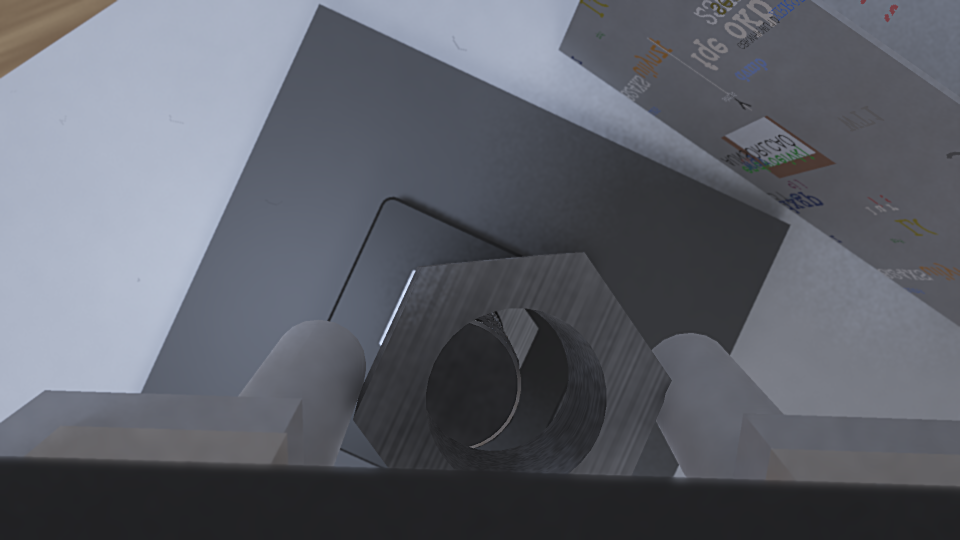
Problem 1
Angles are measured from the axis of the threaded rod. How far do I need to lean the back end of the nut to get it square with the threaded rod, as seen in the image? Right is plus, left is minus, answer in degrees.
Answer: -6°
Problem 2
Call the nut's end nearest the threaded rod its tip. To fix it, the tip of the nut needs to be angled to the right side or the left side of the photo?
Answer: It needs to be angled to the right side.
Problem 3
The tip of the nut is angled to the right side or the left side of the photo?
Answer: It is angled to the left side.
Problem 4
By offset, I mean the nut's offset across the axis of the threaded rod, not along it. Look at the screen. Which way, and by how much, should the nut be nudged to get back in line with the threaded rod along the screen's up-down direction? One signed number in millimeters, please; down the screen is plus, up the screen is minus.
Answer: +1.7 mm
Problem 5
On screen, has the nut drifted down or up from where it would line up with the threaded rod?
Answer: Up
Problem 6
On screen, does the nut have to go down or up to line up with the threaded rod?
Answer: Down
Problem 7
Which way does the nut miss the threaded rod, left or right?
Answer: right
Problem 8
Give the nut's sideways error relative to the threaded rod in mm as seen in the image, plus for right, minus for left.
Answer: +5.8 mm
